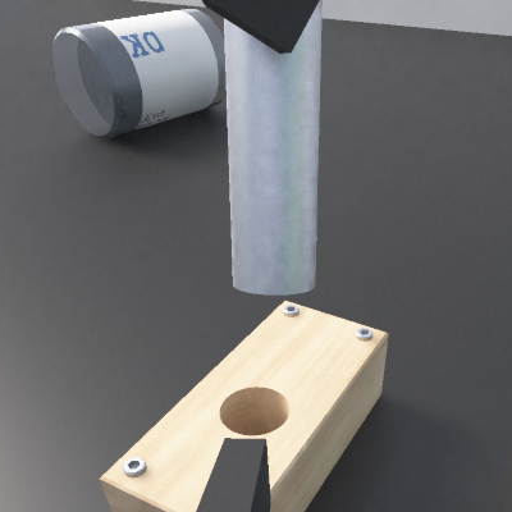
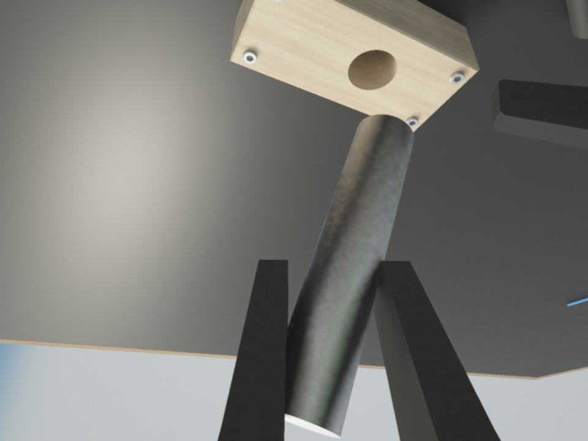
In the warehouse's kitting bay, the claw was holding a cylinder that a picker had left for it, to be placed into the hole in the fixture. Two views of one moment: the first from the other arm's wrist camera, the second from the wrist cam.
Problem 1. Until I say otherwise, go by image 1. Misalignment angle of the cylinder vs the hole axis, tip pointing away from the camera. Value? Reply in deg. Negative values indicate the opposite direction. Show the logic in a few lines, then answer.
If it were straight, the cylinder would be seen about 58° from end-on
It's seen about 76° from end-on
Its back end leans 76 - 58 = 18° away from the camera, so its tip points towards the camera
Answer: -18

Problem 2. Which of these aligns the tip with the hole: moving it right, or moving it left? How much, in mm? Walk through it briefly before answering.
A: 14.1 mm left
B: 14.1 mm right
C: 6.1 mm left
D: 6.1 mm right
Tip at (274, 284), hole at (254, 410)
Gap along the axis ≈ 36.4 mm
Pushed straight in, it lands at (279, 409)
Its miss has a component of 24.7 px right
Scale that way ≈ 4.03 px/mm
Offset = 24.7 / 4.03 = 6.1 mm
Answer: C

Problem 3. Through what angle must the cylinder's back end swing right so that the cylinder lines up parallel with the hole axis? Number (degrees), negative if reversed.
-3
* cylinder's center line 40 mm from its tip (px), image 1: (273, 65)
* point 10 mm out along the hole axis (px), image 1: (252, 380)
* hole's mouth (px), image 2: (372, 71)
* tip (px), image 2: (384, 136)
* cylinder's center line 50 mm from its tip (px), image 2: (340, 286)
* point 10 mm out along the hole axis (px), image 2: (374, 90)
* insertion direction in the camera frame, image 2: [0.01, -0.86, 0.51]
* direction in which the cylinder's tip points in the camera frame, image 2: [0.32, -0.81, 0.48]
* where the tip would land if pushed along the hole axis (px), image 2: (374, 56)

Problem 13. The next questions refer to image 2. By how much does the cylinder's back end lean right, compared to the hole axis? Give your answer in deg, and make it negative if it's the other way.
-17

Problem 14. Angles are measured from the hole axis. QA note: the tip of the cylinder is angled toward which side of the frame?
Right

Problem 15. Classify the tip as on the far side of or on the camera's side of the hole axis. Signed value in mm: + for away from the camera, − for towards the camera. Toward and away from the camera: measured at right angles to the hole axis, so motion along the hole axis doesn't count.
-6.0

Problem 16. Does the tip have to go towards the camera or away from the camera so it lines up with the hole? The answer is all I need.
away
